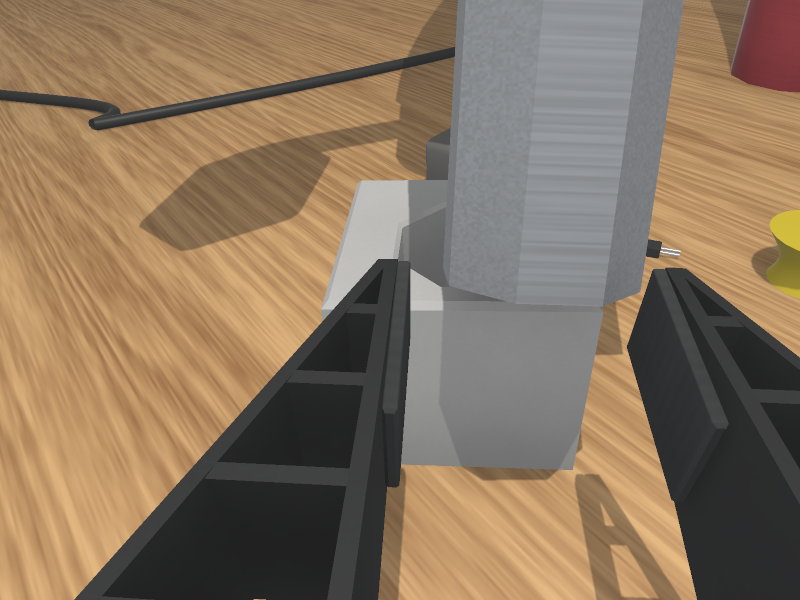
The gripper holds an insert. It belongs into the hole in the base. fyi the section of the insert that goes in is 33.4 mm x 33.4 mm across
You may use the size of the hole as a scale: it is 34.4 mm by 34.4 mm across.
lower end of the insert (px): (536, 279)
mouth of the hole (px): (475, 239)
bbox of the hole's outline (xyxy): [398, 203, 556, 284]
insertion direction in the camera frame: [0.05, 0.80, 0.60]
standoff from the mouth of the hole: 7 mm
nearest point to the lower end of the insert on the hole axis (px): (476, 212)
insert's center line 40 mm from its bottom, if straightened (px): (560, 53)
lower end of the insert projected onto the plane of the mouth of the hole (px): (532, 309)
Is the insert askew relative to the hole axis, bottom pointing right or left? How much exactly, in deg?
left, 1°
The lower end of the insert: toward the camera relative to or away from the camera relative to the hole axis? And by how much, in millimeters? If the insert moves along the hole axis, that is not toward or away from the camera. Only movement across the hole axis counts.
toward, 24 mm
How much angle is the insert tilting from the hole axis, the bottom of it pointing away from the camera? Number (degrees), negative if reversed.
-21
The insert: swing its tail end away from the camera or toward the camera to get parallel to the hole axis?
toward
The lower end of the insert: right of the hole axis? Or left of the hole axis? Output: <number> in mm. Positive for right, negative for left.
13
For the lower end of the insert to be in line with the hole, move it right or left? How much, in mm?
left, 13 mm
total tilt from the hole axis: 21°
